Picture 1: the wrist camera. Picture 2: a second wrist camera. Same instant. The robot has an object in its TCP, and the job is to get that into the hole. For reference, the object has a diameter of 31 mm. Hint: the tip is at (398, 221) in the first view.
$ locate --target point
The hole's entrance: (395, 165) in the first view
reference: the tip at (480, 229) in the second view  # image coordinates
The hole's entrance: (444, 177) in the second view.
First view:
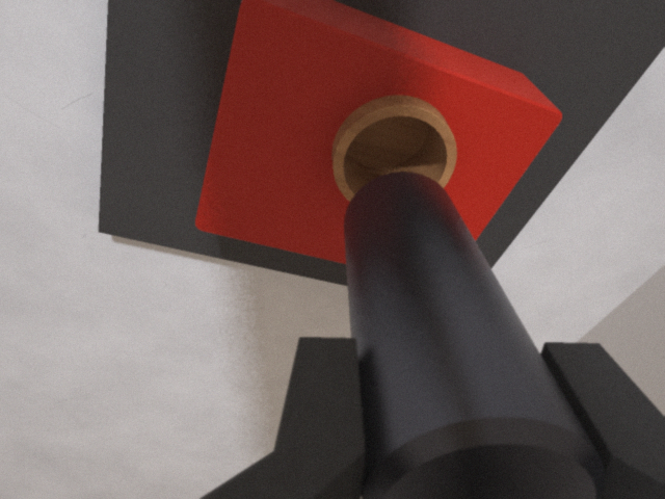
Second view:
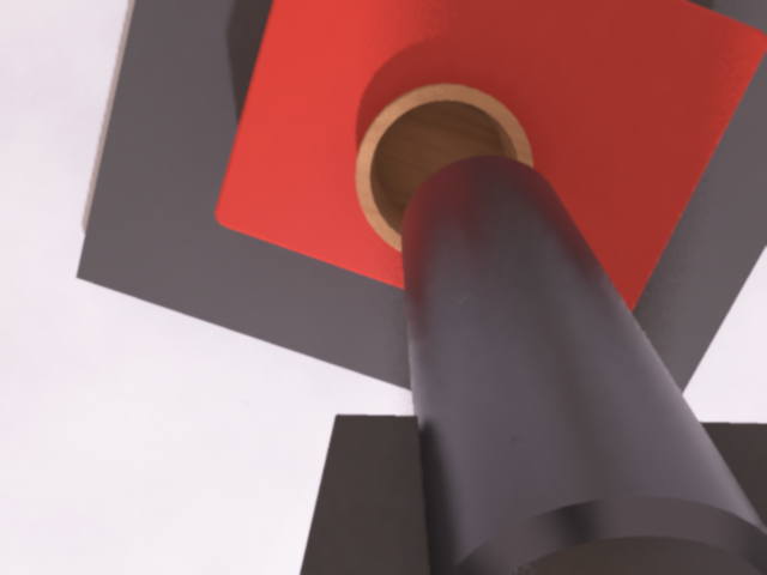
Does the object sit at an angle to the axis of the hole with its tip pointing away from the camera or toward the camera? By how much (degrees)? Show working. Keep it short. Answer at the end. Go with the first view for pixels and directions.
Tip at (398, 221)
50 mm back along its center line: (433, 338)
If it were straight, that would be at (438, 372)
The difference has a component of 29.8 px toward the camera
At about 3.01 px/mm, that's 29.8 / 3.01 = 9.9 mm
Its tail end leans asin(9.9 / 50) = 11° that way, so its tip points away from the camera
Answer: Away, 11°
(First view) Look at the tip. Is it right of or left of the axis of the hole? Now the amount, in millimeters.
Left, 3.8 mm
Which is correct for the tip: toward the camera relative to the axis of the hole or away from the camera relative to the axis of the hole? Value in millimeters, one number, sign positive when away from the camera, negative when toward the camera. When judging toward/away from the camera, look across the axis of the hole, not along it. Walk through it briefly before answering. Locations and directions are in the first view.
Tip at (398, 221), hole at (395, 165)
Gap along the axis ≈ 37.3 mm
Pushed straight in, it lands at (380, 155)
Its miss has a component of 13.6 px toward the camera
Scale that way ≈ 2.49 px/mm
Offset = 13.6 / 2.49 = 5.5 mm
Answer: -5.5
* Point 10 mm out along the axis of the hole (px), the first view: (399, 180)
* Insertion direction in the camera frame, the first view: [-0.05, -0.65, 0.75]
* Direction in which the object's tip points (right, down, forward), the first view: [-0.01, -0.50, 0.87]
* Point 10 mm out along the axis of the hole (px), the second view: (446, 184)
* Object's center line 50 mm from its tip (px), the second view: (533, 393)
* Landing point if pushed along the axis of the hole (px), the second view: (465, 193)
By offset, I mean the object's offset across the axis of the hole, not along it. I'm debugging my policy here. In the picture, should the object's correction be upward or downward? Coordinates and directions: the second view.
Upward
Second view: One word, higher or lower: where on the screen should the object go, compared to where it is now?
higher
